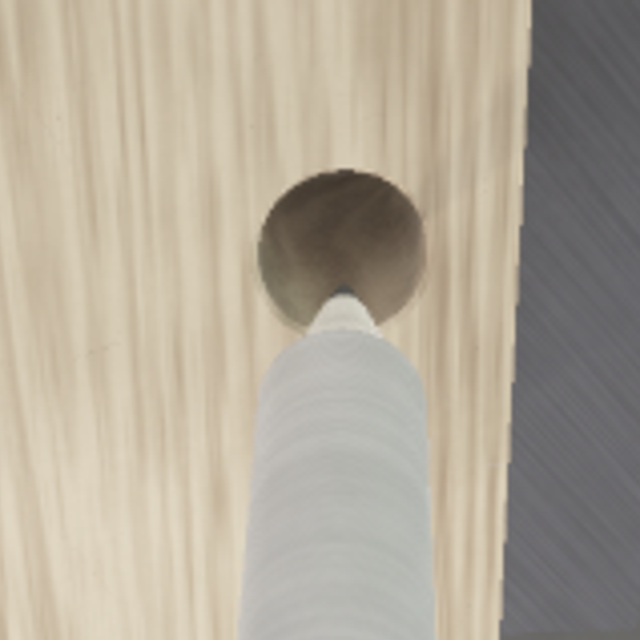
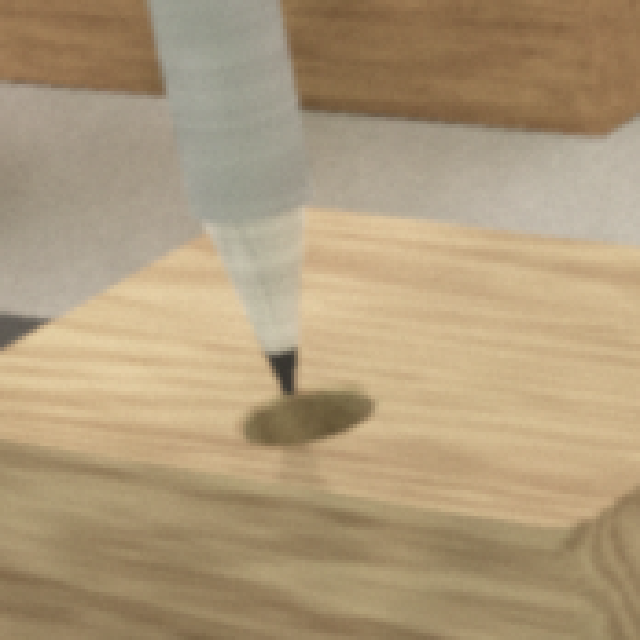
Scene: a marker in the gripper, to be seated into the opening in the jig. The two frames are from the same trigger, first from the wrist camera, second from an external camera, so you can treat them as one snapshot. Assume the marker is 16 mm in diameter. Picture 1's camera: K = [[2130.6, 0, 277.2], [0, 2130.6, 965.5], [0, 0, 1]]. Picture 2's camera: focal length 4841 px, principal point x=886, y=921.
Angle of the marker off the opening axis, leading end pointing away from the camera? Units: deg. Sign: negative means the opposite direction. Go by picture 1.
+0.5
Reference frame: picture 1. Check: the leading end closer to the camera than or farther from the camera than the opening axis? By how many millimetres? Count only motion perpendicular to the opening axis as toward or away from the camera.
2.4 mm farther
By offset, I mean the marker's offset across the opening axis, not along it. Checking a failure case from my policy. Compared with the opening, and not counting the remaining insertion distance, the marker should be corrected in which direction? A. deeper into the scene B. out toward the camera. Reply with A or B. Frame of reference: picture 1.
B
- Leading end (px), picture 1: x=344, y=290
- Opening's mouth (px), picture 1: x=342, y=256
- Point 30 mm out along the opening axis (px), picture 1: x=356, y=391
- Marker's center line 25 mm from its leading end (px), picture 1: x=341, y=403
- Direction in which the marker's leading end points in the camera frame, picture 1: [0.03, -0.66, 0.75]
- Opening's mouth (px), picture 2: x=307, y=414
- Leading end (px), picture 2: x=289, y=393
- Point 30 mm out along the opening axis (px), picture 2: x=256, y=199
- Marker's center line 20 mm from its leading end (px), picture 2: x=261, y=247
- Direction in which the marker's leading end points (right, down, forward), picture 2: [0.12, 0.88, 0.45]
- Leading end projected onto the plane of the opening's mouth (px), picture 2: x=293, y=412
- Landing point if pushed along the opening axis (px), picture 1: x=343, y=279
